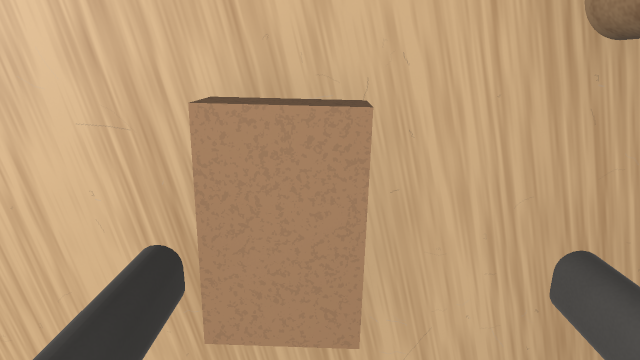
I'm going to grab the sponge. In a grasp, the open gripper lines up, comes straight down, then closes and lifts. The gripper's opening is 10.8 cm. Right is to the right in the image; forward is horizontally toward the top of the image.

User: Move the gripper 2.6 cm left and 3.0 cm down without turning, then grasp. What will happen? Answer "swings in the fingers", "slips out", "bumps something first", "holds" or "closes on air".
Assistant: closes on air
